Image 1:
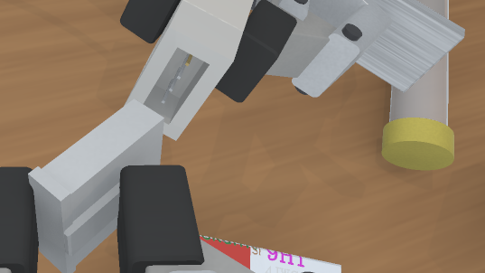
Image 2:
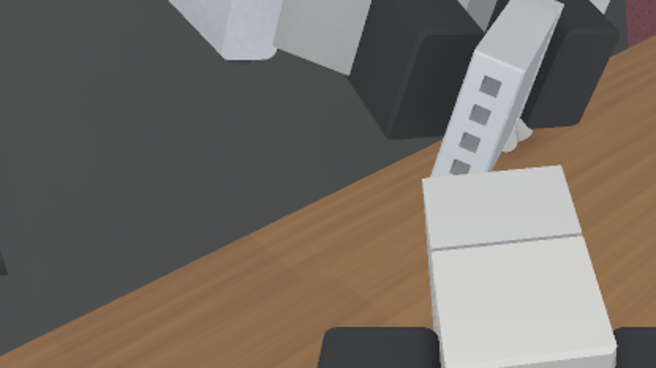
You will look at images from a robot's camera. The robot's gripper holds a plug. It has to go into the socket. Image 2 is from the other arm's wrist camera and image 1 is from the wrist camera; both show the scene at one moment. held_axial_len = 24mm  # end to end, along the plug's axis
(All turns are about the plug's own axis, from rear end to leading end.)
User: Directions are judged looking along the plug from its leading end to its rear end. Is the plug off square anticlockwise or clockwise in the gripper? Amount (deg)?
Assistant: Clockwise, 2.4°
